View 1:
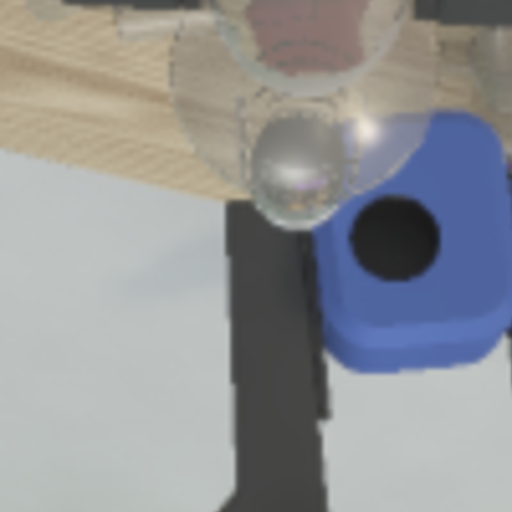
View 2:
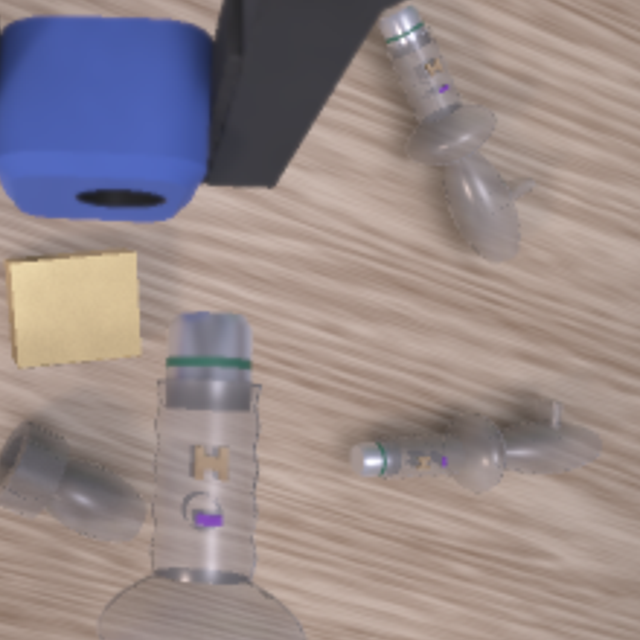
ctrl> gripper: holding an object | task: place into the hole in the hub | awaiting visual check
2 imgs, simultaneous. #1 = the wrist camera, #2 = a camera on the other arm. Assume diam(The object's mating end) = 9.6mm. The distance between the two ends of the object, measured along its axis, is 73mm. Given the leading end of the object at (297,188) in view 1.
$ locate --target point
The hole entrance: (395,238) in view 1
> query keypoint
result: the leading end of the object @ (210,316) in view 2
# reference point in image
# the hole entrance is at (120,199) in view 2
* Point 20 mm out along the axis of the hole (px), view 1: (410,181)
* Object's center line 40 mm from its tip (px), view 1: (305,55)
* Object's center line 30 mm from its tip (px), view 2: (201,581)
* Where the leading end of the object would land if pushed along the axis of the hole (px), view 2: (215,208)
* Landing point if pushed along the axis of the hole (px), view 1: (295,224)
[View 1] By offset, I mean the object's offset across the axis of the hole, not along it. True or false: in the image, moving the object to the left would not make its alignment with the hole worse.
False
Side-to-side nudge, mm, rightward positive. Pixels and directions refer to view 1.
11.4 mm
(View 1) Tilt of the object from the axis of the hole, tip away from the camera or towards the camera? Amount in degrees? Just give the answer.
Away, 3°
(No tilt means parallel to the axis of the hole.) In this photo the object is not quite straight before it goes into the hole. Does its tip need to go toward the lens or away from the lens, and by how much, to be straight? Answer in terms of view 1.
Toward the lens, 3°
